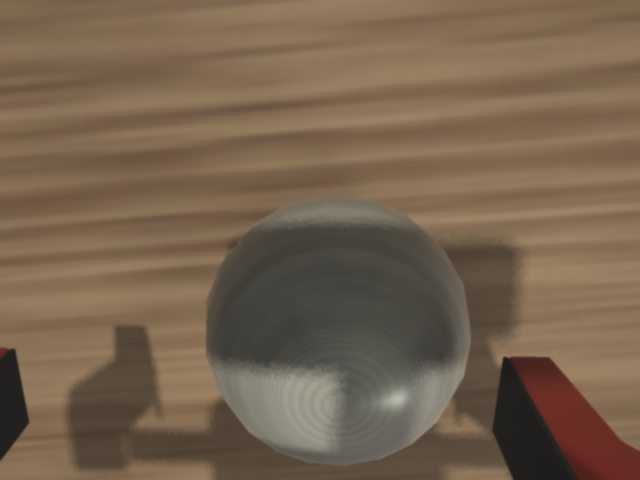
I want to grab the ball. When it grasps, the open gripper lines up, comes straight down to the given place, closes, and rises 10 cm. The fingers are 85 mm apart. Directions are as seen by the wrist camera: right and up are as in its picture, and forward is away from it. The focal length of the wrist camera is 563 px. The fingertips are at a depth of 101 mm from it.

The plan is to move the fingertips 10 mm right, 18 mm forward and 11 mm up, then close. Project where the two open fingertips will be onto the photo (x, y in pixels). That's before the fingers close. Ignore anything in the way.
[117, 314] and [519, 321]

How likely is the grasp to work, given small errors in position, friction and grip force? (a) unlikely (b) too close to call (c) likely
c
